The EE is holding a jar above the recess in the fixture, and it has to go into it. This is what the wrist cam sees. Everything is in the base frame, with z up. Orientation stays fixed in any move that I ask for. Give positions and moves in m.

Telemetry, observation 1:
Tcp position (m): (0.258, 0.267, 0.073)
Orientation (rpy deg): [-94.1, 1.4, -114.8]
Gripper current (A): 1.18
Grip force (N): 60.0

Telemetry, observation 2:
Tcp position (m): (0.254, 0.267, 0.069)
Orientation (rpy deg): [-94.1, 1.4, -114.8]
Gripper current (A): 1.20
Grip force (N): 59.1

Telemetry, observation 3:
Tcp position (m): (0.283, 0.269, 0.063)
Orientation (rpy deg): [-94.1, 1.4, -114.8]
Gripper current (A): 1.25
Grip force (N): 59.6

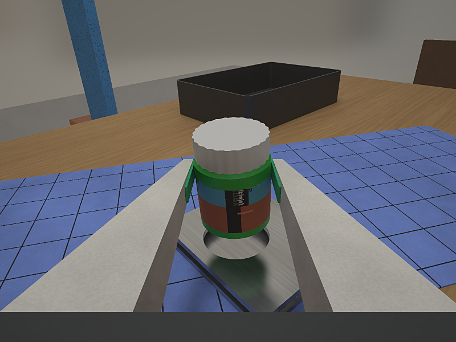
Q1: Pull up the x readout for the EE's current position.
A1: 0.283

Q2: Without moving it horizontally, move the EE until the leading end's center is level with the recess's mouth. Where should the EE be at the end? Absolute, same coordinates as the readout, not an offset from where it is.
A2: (0.283, 0.269, 0.044)

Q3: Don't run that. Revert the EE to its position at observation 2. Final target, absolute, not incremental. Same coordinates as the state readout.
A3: (0.254, 0.267, 0.069)
